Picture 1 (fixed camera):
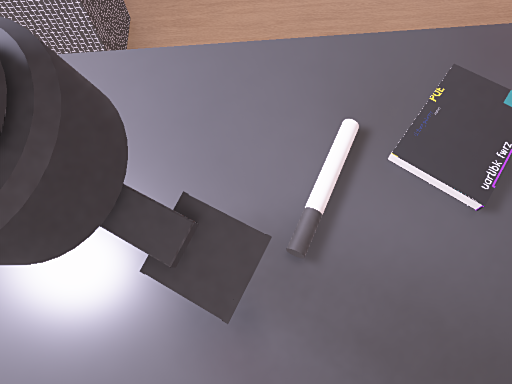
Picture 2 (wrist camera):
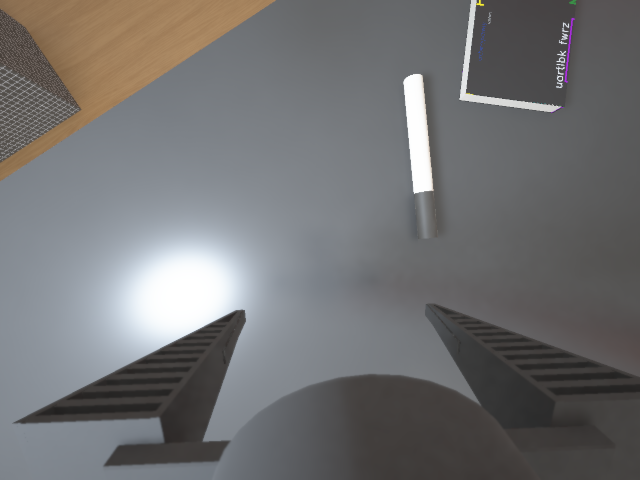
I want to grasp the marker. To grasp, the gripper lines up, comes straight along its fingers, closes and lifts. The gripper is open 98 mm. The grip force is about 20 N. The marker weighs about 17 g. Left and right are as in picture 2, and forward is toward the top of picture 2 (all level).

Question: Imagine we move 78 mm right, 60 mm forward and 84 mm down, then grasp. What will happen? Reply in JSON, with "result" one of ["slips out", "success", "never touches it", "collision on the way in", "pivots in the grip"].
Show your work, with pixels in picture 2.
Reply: Open fingertips: [361, 219] and [473, 216]
Their height above the table: 10 mm
Way in: clear.
The fingers overlap it by 8 mm from their tips.
Width at the pads: 15 mm
Once gripped, the pads press on it about 10° from head-on.
Weight: about 17 g
Center of mass: [420, 159]
The pads can hold that.
Answer: {"result": "success"}

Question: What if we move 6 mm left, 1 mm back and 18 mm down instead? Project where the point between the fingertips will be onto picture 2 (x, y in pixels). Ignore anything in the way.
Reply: [323, 307]

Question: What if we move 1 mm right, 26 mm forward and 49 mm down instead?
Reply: [331, 258]

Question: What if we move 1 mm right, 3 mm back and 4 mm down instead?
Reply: [336, 315]

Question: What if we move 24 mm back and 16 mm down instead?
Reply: [333, 345]

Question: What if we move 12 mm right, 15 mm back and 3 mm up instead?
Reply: [359, 341]

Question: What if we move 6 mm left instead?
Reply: [324, 312]

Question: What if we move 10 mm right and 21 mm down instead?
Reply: [349, 303]

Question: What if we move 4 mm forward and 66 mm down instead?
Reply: [329, 286]
